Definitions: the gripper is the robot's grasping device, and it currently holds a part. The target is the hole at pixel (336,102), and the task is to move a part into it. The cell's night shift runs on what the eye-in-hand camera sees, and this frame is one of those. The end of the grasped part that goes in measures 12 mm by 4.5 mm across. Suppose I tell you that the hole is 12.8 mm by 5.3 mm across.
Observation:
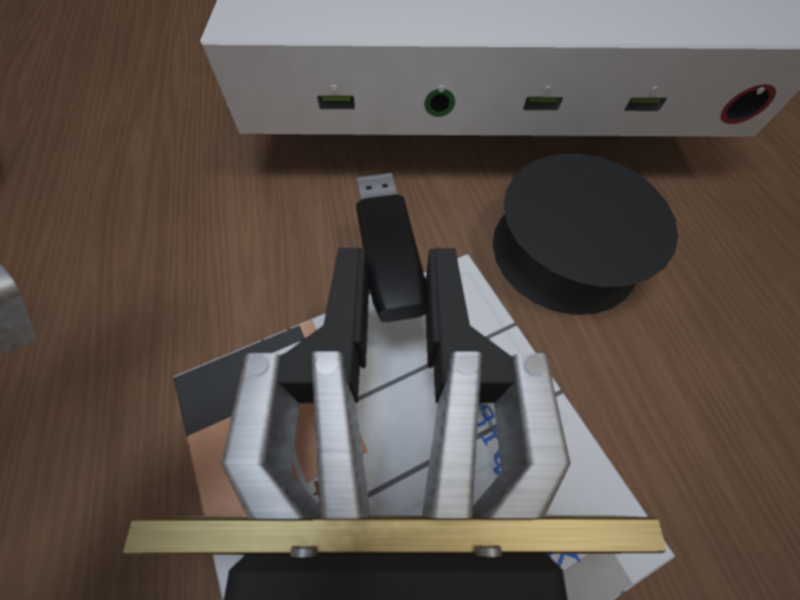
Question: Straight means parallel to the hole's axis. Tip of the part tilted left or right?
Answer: Left
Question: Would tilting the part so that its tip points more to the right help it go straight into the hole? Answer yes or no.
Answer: yes
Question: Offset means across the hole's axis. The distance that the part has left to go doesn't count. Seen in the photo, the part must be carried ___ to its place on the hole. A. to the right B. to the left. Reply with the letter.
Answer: B
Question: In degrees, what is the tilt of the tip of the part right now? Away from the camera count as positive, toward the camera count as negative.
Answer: +4°
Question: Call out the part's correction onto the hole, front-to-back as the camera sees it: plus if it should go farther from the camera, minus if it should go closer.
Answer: -7.1 mm
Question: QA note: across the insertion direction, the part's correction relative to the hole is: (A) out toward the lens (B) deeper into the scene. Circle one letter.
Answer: A
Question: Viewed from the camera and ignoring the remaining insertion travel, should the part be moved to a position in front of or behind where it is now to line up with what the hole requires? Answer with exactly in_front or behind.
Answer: in_front
